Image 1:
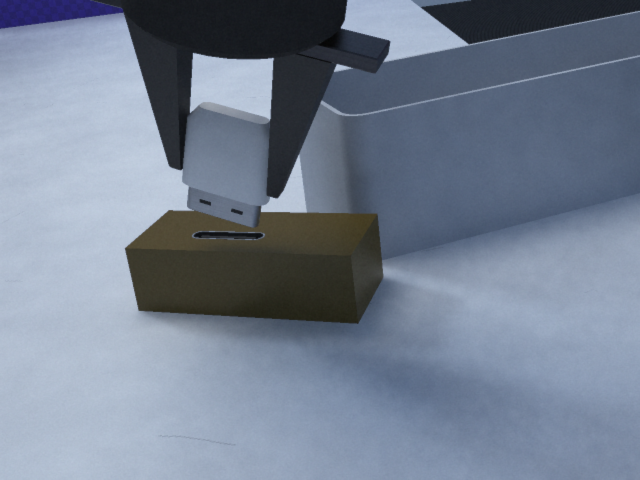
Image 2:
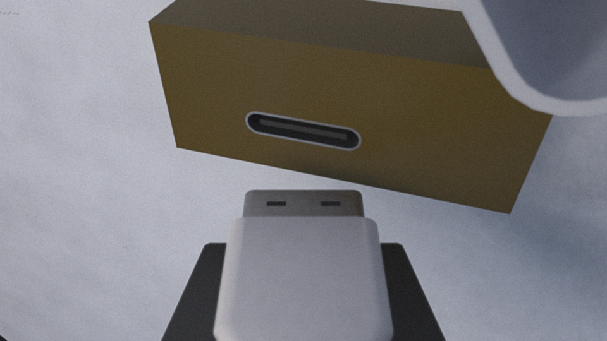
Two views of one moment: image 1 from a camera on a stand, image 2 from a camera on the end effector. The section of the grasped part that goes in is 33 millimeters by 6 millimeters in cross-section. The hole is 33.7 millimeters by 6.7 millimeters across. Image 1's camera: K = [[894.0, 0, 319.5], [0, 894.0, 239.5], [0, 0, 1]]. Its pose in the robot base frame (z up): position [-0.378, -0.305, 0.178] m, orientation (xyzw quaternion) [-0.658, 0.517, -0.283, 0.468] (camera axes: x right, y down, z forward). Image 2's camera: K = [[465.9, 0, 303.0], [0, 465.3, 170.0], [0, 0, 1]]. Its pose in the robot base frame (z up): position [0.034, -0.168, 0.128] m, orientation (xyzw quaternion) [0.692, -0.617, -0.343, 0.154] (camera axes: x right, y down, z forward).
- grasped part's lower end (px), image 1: (222, 215)
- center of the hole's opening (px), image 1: (227, 235)
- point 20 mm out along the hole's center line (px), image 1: (220, 193)
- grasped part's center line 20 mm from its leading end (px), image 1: (227, 173)
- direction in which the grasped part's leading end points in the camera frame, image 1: [-0.15, 0.85, 0.50]
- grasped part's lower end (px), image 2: (303, 196)
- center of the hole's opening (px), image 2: (301, 130)
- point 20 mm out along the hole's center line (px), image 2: (279, 174)
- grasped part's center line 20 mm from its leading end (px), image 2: (303, 254)
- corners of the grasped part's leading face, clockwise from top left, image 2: (245, 189), (361, 189), (359, 203), (247, 203)
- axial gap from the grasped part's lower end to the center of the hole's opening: 15 mm
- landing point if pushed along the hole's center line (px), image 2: (317, 163)
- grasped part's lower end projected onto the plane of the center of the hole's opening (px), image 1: (227, 246)

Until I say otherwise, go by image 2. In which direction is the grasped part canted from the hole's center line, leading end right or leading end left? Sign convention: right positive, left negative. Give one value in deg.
-16.1

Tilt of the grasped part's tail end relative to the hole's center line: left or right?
right

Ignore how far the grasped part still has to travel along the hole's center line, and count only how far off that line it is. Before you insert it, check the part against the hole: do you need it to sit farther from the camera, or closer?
Closer

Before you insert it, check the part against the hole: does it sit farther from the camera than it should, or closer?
Farther

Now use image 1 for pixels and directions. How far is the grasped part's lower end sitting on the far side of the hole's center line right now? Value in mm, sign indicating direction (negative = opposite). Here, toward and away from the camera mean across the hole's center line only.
-12

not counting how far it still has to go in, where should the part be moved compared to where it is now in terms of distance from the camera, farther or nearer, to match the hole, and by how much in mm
farther, 12 mm
